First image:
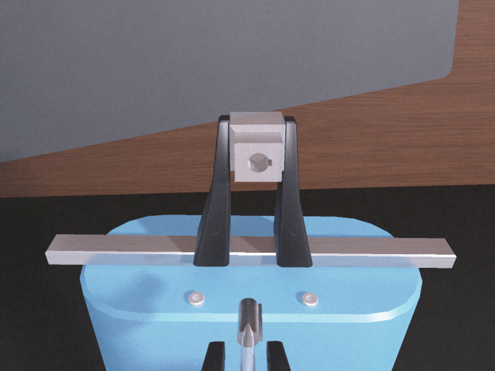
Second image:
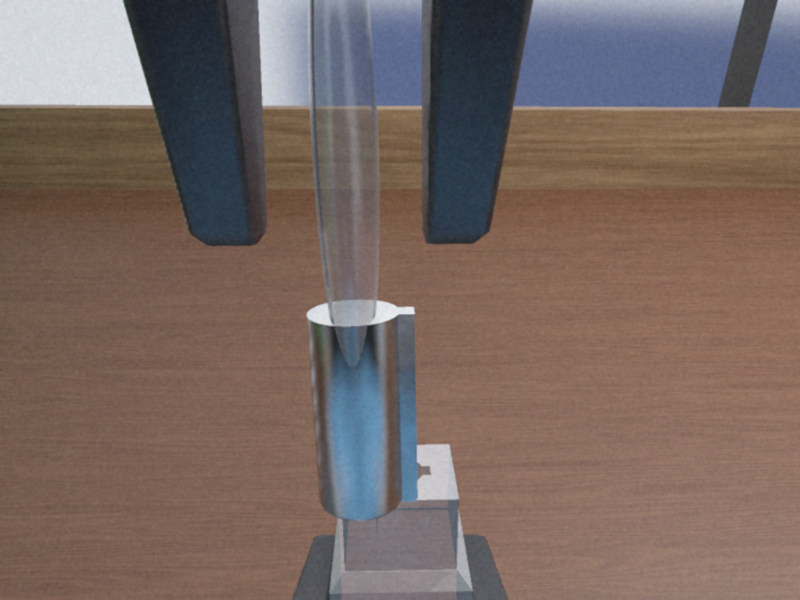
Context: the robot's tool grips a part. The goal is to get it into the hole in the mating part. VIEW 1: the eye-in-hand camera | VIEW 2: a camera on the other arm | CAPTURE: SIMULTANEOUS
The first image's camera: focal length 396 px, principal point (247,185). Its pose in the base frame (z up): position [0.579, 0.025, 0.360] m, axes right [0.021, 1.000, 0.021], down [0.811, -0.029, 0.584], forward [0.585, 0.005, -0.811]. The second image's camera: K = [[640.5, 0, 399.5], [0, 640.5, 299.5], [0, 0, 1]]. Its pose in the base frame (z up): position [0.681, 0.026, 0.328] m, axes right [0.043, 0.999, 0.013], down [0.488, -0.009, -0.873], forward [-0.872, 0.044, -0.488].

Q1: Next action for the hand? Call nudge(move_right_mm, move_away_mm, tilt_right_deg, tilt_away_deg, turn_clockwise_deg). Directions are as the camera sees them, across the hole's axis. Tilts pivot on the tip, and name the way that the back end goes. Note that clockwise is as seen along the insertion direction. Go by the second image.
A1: nudge(2.8, 28.6, 1, -3, 0)
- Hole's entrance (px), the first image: (258,162)
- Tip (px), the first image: (248,305)
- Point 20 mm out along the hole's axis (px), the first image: (261,201)
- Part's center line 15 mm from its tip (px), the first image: (247,355)
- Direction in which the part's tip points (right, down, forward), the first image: [0.01, -0.38, 0.93]
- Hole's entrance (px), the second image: (399,470)
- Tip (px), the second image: (361,496)
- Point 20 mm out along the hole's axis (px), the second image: (398,291)
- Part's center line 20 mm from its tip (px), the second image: (344,118)
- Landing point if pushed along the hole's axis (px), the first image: (247,260)
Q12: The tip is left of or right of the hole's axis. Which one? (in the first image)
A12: Left
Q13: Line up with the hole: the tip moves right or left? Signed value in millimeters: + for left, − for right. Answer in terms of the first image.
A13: -4
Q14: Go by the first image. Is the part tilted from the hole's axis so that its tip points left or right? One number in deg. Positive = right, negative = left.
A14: +1
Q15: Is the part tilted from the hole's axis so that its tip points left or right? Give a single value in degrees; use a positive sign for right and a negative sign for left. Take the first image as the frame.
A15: +1
